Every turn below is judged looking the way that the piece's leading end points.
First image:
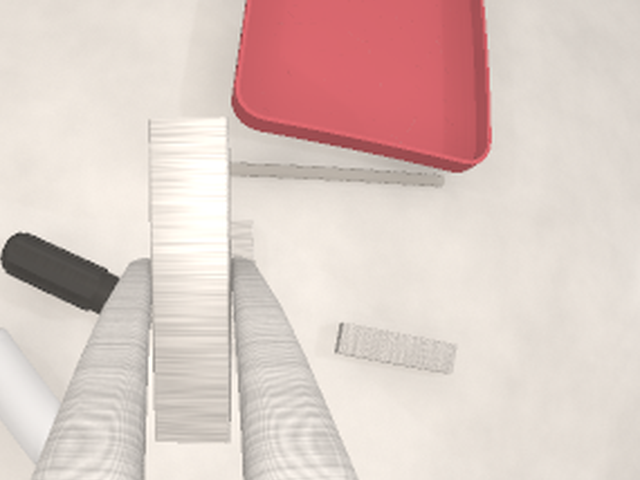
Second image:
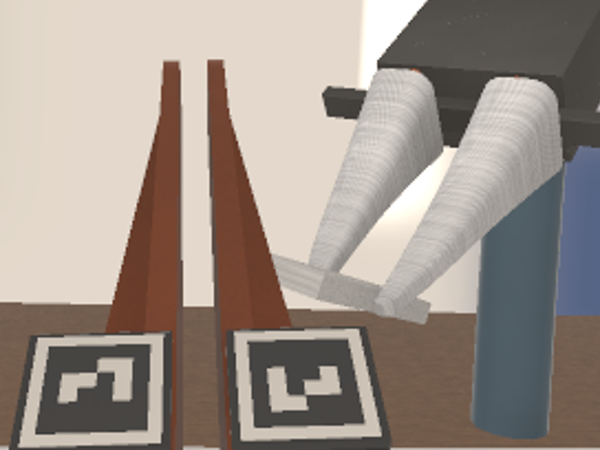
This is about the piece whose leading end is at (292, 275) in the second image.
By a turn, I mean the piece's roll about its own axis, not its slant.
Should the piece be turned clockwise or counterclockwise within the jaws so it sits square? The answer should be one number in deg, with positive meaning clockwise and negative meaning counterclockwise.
6
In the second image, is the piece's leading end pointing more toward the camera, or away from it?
Toward
